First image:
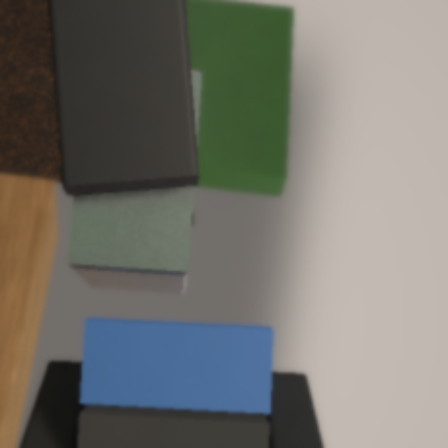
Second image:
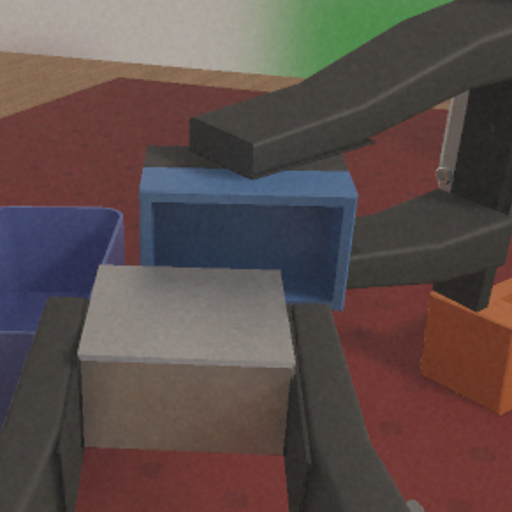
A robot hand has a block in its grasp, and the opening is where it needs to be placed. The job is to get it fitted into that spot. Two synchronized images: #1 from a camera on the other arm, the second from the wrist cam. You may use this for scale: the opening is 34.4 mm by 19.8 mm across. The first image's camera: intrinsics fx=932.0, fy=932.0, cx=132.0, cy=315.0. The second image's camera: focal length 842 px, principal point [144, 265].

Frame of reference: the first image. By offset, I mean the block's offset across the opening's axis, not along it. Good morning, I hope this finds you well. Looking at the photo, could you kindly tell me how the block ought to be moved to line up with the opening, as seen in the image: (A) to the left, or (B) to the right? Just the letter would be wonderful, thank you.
B

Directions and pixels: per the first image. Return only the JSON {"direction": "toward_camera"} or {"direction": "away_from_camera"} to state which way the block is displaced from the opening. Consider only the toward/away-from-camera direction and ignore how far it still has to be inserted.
{"direction": "away_from_camera"}
